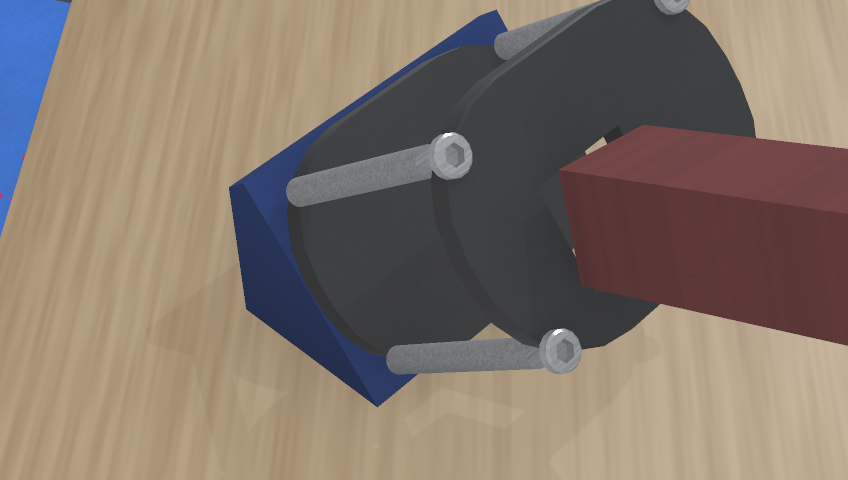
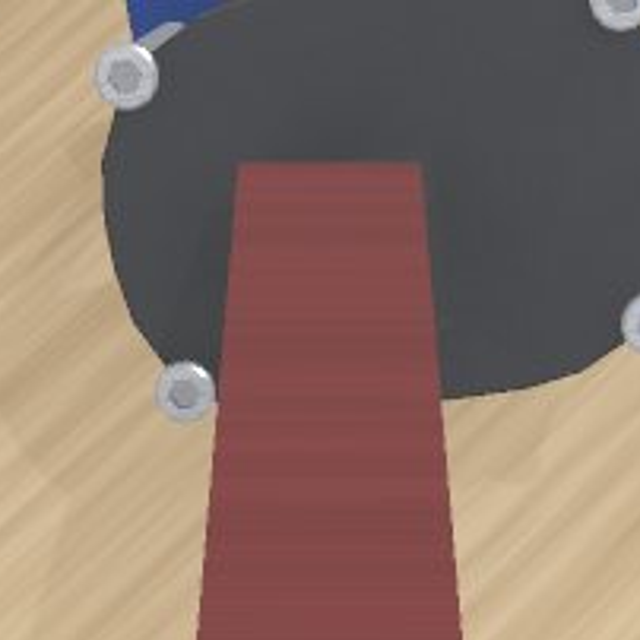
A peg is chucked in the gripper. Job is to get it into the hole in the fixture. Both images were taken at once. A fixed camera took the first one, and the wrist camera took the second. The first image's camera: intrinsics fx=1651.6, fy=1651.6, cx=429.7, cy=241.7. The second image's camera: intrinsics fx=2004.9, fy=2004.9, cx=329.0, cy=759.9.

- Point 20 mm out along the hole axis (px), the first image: (695, 194)
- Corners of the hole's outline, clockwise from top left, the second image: (252, 175), (429, 148), (452, 326), (281, 351)
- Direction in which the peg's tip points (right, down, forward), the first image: [-0.65, -0.14, 0.75]
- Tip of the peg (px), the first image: (612, 204)
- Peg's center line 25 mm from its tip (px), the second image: (329, 359)

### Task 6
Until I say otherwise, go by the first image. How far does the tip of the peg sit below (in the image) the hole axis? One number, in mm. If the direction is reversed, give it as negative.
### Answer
-0.5

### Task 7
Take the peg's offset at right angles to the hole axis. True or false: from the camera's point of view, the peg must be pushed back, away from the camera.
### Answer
True

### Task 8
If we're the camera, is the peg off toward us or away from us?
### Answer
toward us

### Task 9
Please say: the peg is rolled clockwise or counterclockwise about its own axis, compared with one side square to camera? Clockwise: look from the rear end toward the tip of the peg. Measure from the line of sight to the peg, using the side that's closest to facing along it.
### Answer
Counterclockwise
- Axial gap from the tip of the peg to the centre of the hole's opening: 4.7 mm

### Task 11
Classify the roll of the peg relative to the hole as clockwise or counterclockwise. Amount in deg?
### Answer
Clockwise, 9.1°
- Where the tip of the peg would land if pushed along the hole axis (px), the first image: (593, 208)
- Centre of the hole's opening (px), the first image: (607, 209)
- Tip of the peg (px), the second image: (329, 247)
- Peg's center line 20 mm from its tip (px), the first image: (716, 222)

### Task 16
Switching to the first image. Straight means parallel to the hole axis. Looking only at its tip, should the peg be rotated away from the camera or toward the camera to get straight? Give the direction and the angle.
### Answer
Away from the camera, 6.2°

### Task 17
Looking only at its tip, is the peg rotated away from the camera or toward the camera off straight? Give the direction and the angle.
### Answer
Toward the camera, 6.2°

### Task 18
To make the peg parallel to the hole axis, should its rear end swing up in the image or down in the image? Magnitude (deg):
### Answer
Up, 14.1°

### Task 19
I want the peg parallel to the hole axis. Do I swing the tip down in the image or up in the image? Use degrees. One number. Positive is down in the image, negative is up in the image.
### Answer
14.1
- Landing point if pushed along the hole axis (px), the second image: (331, 240)
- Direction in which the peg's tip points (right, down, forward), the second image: [0.00, -0.63, 0.78]
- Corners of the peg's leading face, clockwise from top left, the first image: (558, 169), (643, 124), (663, 237), (581, 286)
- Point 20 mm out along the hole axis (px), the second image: (348, 286)
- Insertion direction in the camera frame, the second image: [0.04, -0.40, 0.91]
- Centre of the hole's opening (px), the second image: (353, 252)

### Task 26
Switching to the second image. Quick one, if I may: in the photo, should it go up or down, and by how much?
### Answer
Down, 1.2 mm

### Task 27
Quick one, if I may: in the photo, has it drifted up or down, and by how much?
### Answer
Up, 1.2 mm

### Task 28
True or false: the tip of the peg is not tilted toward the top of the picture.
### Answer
False

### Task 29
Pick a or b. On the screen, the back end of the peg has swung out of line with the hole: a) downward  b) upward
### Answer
a
